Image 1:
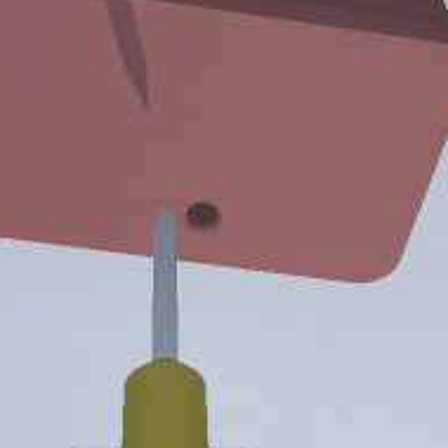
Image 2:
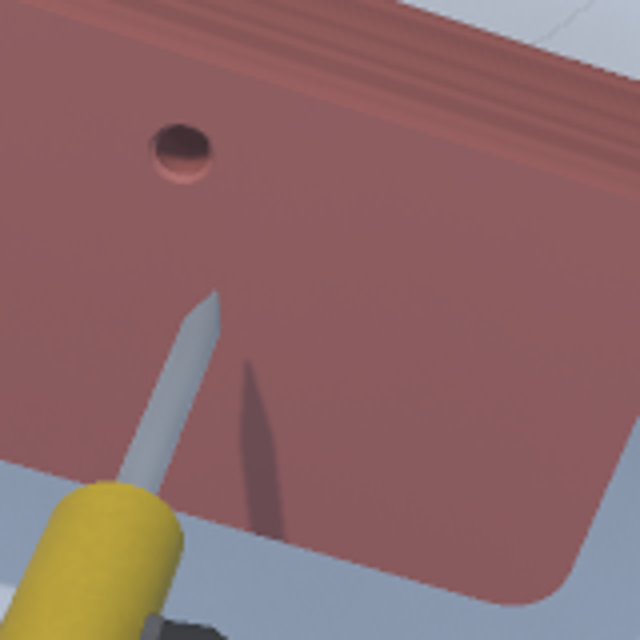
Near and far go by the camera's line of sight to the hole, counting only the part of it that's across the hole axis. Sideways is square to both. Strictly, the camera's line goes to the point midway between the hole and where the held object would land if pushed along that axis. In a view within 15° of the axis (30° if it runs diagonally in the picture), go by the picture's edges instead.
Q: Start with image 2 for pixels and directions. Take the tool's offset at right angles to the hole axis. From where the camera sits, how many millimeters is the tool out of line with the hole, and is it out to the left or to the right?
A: 7 mm, to the right
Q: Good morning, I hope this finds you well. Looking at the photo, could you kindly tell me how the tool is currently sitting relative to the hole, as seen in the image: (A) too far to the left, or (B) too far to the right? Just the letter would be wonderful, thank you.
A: B
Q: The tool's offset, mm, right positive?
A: 7 mm
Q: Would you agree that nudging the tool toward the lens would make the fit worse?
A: No
